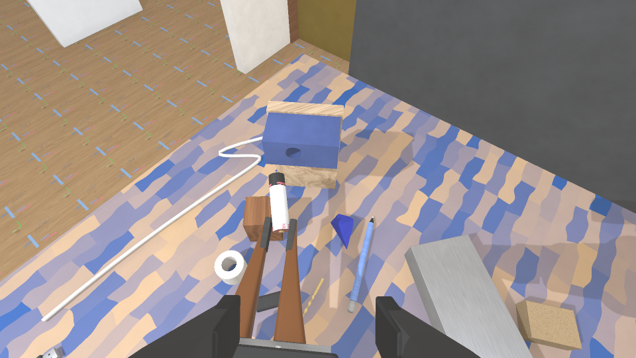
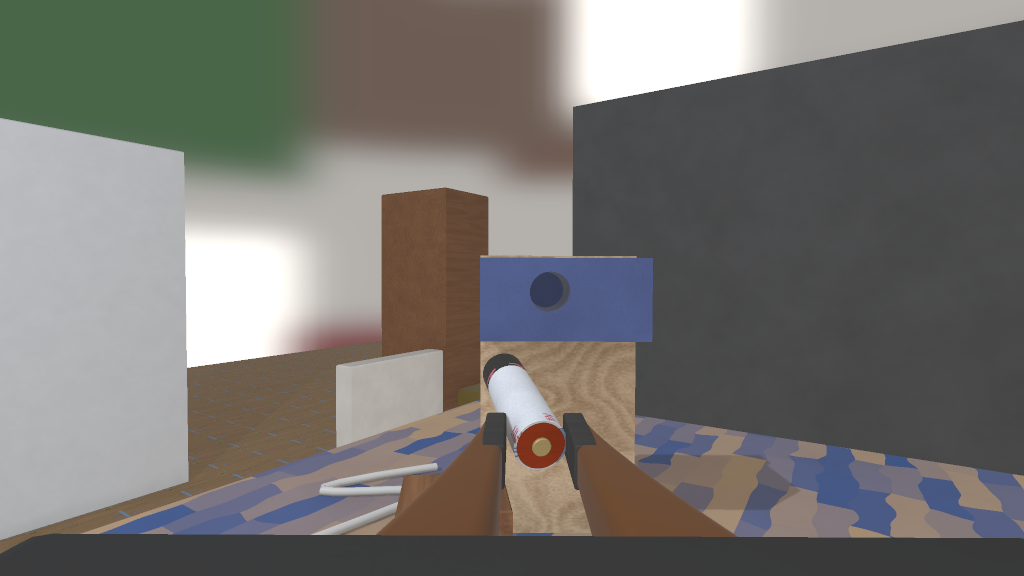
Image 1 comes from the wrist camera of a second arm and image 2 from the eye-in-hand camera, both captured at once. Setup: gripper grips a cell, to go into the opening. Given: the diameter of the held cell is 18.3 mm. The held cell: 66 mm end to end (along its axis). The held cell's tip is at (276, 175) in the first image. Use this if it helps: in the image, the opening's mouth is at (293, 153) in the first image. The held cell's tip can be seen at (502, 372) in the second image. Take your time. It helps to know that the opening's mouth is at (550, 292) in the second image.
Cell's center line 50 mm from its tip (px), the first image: (280, 217)
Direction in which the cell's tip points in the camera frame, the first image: [-0.13, -0.92, 0.37]
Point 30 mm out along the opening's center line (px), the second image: (555, 294)
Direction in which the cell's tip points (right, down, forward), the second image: [-0.21, -0.22, 0.95]
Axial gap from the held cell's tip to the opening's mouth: 6 mm
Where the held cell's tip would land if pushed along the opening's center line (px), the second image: (503, 370)
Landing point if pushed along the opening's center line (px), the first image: (277, 171)
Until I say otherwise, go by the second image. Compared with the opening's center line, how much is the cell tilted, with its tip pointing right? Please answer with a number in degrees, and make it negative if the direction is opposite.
-12
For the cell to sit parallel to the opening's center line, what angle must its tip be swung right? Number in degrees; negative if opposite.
12
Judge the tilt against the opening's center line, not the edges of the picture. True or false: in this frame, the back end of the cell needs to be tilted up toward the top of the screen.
True
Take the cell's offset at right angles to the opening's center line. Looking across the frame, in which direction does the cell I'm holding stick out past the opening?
To the left.
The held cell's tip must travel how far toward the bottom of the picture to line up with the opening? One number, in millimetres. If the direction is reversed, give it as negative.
-36
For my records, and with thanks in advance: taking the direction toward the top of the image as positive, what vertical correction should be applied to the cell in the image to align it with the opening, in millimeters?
+36 mm
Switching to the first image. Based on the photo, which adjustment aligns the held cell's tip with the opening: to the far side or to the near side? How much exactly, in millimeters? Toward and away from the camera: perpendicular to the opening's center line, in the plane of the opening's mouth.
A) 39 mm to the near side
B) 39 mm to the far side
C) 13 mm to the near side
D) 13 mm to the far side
A
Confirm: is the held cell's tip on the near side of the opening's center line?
No
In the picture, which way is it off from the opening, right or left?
left
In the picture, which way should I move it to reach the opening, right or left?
right
